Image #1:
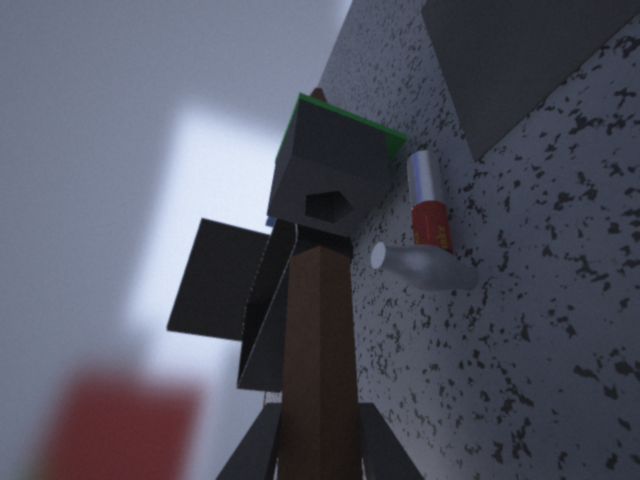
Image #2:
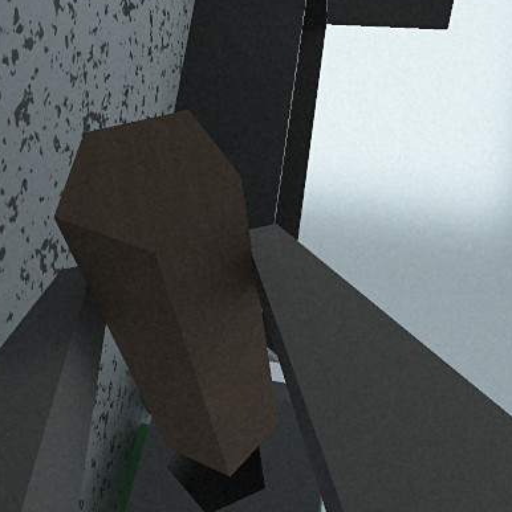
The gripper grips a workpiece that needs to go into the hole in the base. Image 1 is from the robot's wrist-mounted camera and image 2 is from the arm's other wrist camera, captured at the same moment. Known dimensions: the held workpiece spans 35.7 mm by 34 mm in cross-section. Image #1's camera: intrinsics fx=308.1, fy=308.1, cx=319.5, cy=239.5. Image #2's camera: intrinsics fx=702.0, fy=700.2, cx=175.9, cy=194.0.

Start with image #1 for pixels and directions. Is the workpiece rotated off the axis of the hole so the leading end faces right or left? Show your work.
Leading end at (319, 261)
50 mm back along its center line: (319, 345)
If it were straight, that would be at (315, 345)
The difference has a component of 4.3 px right
At about 1.9 px/mm, that's 4.3 / 1.9 = 2.3 mm
Its back end leans asin(2.3 / 50) = 3° that way, so its leading end points left
=> Left

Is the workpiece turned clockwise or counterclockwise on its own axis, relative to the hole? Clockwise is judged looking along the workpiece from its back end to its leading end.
Counterclockwise

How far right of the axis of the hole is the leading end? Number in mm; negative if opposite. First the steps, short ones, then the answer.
Leading end at (319, 261), hole at (327, 207)
Gap along the axis ≈ 45.5 mm
Pushed straight in, it lands at (322, 204)
Its miss has a component of 4.9 px left
Scale that way ≈ 1.43 px/mm
Offset = 4.9 / 1.43 = 3.4 mm
=> -3.4

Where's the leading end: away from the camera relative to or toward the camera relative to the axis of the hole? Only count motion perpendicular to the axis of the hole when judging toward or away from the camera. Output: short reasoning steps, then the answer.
Image #1: leading end at (319, 261), hole at (327, 207)
Image #2: leading end at (219, 417), hole at (218, 461)
Let g be the gap along the axis, d the offset away from image #1's camera, and s the offset to the right in image #1
s ≈ -3.4 mm
In image #1 it looks 33.4 mm out along the axis: 0.78 g + 0.63 d + 0.01 s = 33.4
In image #2 it looks 12.6 mm out along the axis: 0.34 g + 0.94 d + 0.06 s = 12.6
Solving: g = 45.0 mm, d = -2.7 mm
=> Toward

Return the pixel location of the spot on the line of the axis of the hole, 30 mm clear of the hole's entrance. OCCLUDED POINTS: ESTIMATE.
(326, 243)

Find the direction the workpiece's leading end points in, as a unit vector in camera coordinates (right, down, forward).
[0.00, -0.84, 0.55]

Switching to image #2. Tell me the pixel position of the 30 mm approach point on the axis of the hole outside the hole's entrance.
(211, 429)

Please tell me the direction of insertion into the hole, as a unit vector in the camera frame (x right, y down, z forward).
[0.12, 0.65, 0.75]

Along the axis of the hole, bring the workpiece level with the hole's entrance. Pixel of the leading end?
(228, 467)

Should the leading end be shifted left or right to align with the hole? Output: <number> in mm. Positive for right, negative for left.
-3.3

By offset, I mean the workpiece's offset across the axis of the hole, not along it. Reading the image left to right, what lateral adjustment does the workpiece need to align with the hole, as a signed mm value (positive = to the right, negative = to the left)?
-3.3 mm
